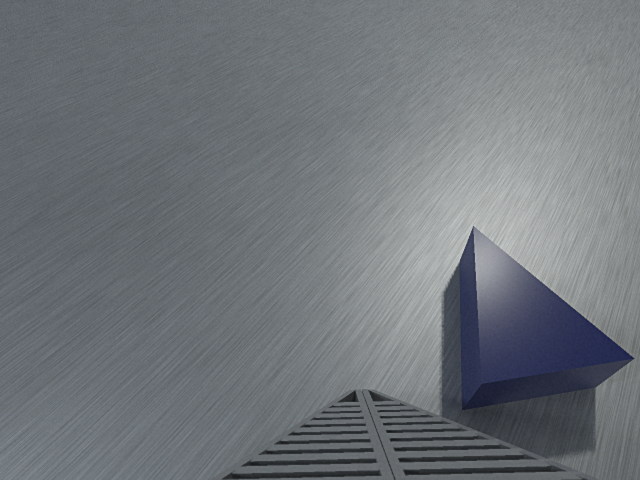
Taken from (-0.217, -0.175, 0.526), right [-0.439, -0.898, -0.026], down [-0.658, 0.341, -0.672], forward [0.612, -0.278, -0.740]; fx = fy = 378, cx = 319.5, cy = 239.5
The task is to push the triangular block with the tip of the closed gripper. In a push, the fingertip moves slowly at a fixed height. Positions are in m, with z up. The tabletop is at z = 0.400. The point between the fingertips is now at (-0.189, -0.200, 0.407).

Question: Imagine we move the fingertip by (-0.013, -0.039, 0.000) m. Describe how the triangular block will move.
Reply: It slides, and turns counterclockwise by about 20° (seen from above).
